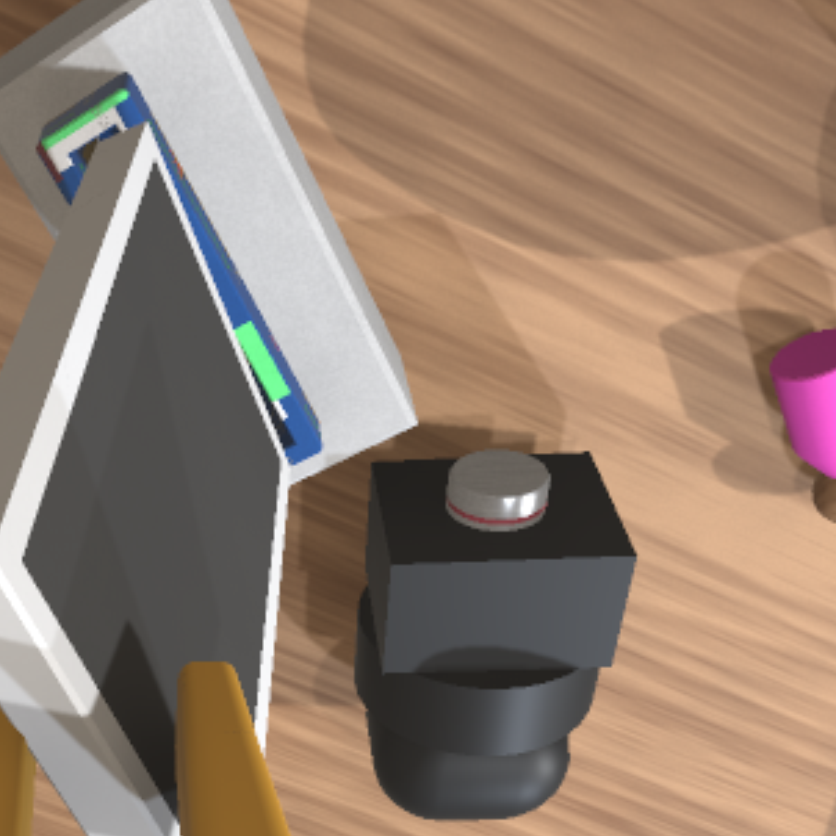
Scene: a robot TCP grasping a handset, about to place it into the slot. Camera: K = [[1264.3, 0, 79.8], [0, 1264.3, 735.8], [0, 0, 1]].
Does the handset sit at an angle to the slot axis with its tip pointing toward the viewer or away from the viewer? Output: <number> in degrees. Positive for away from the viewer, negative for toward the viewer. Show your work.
Tip at (202, 316)
50 mm back along its center line: (168, 475)
If it were straight, that would be at (200, 460)
The difference has a component of 16.2 px away from the viewer
At about 6.14 px/mm, that's 16.2 / 6.14 = 2.6 mm
Its tail end leans asin(2.6 / 50) = 3° that way, so its tip points toward the viewer
=> -3
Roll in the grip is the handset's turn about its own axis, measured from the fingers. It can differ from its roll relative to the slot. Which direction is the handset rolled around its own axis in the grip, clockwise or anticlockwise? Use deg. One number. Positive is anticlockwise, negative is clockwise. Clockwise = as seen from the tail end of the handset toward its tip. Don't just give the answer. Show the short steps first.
Across its tip, its midline runs from (182, 323) to (222, 309)
Square in the fingers, that would run from (180, 315) to (223, 317)
So it's rolled about 25° anticlockwise
=> 25
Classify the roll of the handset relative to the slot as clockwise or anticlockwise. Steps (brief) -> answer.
Across its tip, its midline runs from (182, 323) to (222, 309)
Matched to the slot, that would run from (183, 325) to (220, 307)
So it's rolled about 7° clockwise
=> clockwise
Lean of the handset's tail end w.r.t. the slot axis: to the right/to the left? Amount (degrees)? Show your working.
Tip at (202, 316)
50 mm back along its center line: (168, 475)
If it were straight, that would be at (200, 460)
The difference has a component of 32.5 px to the left
At about 6.93 px/mm, that's 32.5 / 6.93 = 4.7 mm
Its tail end leans asin(4.7 / 50) = 5° that way, so its tip points to the right
=> left, 5 degrees
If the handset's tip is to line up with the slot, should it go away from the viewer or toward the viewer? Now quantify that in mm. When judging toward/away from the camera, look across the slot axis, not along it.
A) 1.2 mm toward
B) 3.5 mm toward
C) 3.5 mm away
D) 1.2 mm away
C
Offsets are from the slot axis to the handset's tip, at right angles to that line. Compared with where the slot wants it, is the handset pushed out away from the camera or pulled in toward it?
Pulled in
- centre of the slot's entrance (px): (189, 310)
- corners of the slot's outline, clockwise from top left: (68, 156), (115, 125), (295, 443), (251, 465)
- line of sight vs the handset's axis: 27 degrees
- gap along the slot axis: 11.1 mm
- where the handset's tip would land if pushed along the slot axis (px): (202, 290)
